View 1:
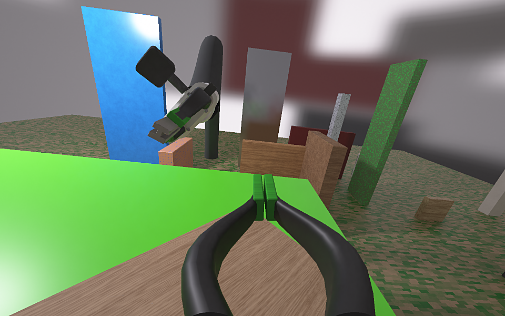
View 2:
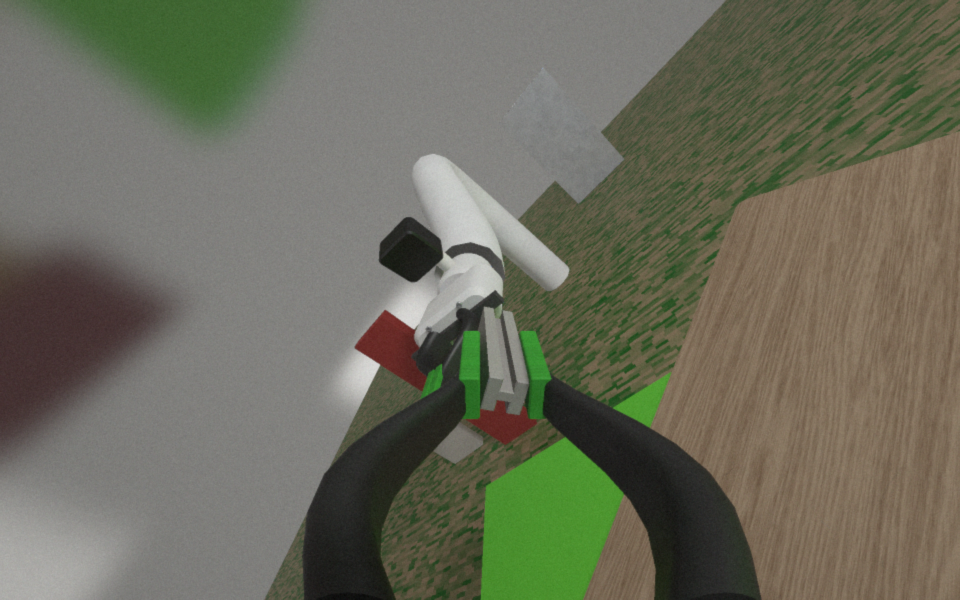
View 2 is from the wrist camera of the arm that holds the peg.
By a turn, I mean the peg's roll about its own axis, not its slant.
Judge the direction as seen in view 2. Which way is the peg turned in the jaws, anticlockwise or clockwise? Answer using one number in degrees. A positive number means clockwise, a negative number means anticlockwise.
13
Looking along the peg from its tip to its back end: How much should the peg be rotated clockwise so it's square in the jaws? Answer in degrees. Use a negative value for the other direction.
13
